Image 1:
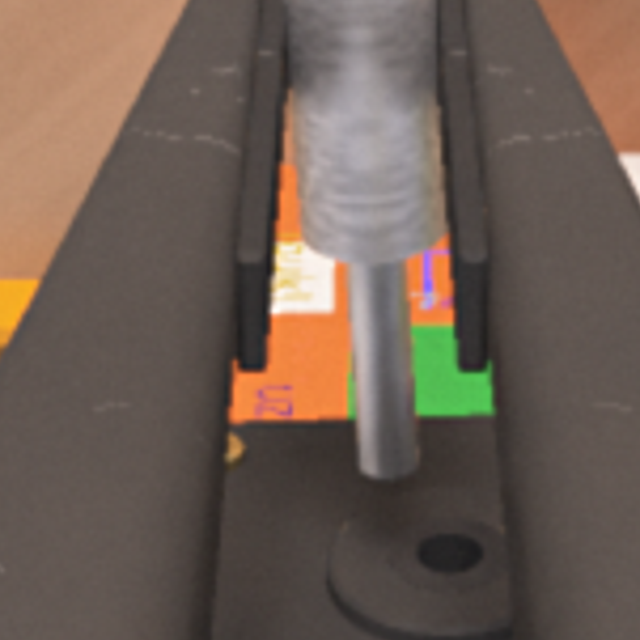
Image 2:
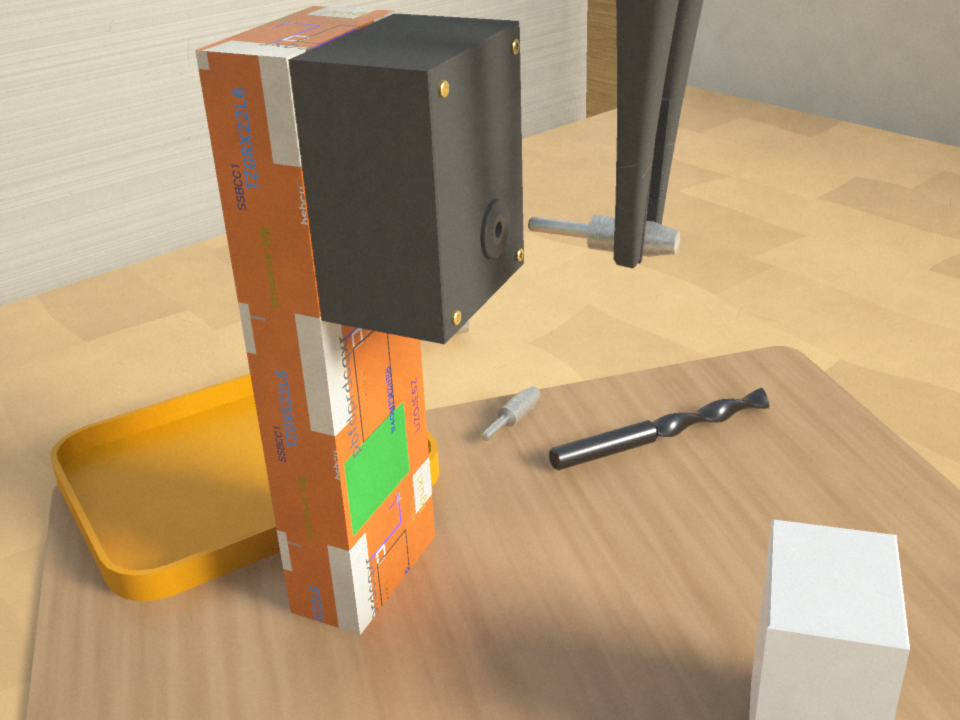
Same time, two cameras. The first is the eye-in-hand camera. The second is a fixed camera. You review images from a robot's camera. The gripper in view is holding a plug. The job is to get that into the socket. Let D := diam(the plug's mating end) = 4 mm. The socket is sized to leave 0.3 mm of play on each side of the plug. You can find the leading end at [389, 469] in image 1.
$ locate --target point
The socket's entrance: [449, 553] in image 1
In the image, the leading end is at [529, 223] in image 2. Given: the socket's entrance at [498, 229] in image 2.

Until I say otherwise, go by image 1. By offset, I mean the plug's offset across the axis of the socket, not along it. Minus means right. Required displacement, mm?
-3.9 mm

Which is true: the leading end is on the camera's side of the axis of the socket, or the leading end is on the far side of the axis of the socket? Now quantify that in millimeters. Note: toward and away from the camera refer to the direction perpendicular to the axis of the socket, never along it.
camera's side, 1.4 mm

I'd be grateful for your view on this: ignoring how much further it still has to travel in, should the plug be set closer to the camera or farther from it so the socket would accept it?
farther

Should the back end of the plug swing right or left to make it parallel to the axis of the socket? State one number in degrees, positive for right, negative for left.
1.5

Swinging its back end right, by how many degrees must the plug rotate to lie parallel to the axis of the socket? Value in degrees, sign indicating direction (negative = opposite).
1.5

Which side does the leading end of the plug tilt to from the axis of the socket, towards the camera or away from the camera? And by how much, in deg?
towards, 0.1 degrees
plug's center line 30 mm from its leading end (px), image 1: [362, 54]
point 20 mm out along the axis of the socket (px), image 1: [443, 295]
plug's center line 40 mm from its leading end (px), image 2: [672, 242]
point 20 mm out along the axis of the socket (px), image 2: [566, 239]
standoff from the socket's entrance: 7.8 mm
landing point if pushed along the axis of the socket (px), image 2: [503, 220]
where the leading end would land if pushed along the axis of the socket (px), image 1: [392, 567]

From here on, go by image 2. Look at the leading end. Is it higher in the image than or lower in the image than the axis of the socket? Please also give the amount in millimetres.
higher, 2.9 mm

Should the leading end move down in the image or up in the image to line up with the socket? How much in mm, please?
down, 2.9 mm
